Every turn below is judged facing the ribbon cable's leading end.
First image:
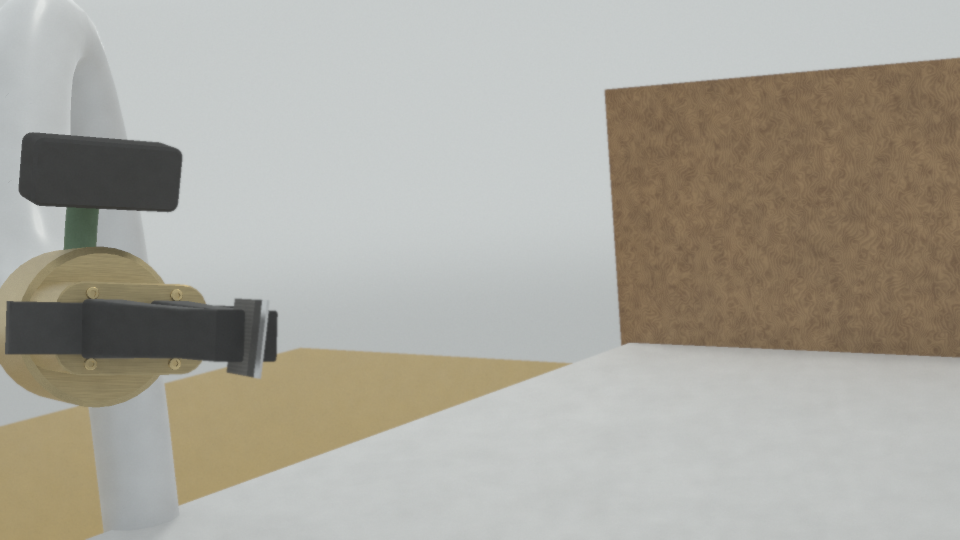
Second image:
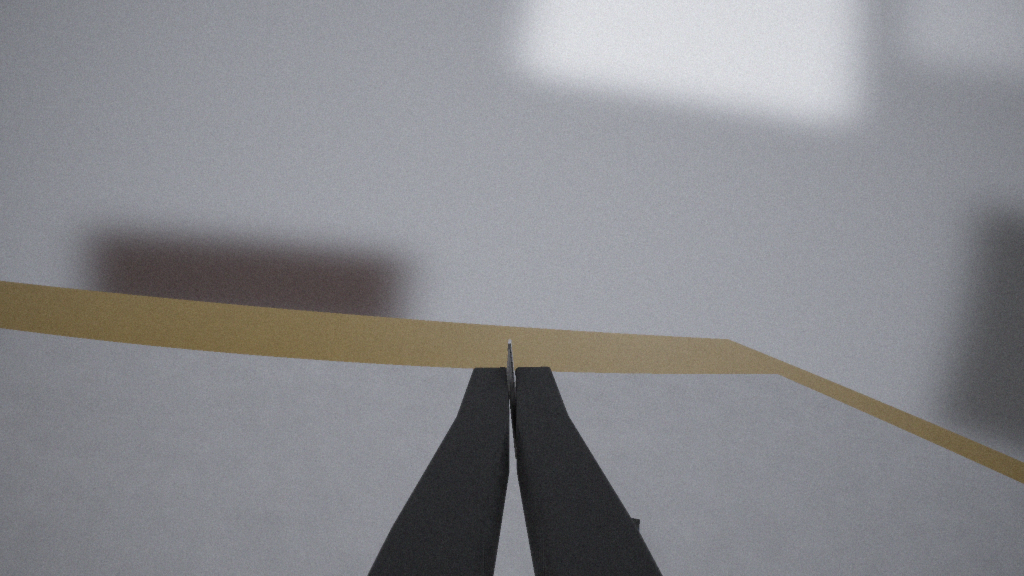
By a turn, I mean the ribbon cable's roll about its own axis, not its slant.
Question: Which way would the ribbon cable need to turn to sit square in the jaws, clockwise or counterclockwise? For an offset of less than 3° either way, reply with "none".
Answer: counterclockwise
